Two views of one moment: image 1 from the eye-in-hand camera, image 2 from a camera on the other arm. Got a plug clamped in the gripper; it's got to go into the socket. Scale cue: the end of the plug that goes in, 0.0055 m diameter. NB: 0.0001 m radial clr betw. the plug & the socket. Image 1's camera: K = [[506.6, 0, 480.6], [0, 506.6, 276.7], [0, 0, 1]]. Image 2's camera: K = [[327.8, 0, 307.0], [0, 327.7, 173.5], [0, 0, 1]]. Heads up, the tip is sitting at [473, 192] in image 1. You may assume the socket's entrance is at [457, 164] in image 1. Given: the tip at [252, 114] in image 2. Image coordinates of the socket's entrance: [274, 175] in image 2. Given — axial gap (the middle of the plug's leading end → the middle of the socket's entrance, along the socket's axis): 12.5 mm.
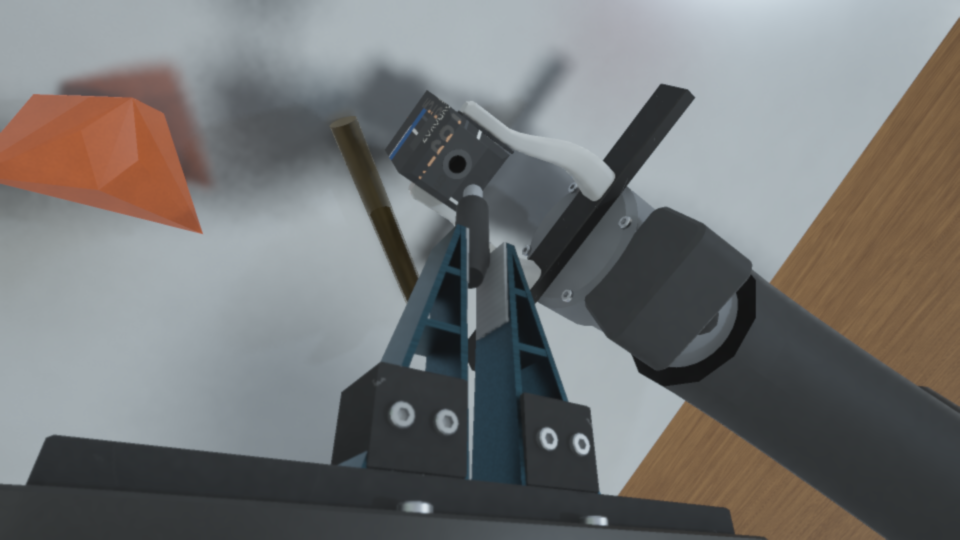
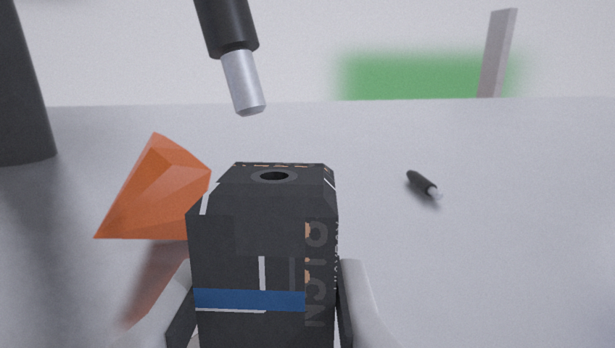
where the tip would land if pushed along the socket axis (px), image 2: [255, 182]
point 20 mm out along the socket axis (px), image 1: [477, 184]
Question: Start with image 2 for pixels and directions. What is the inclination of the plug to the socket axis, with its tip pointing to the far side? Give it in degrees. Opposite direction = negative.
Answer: -13
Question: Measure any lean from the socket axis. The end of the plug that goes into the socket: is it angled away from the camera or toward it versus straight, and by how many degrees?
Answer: Toward the camera, 13°
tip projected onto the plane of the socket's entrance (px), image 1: [461, 179]
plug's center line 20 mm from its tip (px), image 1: [472, 225]
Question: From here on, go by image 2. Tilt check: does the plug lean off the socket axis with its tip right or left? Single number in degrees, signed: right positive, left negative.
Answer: 14
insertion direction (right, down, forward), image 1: [-0.31, -0.46, 0.83]
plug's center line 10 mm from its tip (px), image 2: [236, 56]
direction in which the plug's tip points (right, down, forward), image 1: [0.00, -0.57, 0.82]
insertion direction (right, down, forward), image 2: [-0.01, 0.96, 0.30]
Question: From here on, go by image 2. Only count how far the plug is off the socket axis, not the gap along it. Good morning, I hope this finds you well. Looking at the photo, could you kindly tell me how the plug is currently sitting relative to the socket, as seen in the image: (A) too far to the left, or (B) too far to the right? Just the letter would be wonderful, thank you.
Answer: A
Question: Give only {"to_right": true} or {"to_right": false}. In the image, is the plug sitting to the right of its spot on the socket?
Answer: {"to_right": false}
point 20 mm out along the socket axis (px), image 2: [271, 69]
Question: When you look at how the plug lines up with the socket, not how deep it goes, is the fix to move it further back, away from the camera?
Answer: Yes
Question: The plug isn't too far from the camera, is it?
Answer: No, it isn't.
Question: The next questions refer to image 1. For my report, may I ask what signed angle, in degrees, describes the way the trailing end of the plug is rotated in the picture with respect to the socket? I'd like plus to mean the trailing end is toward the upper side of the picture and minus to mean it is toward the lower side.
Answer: -6°
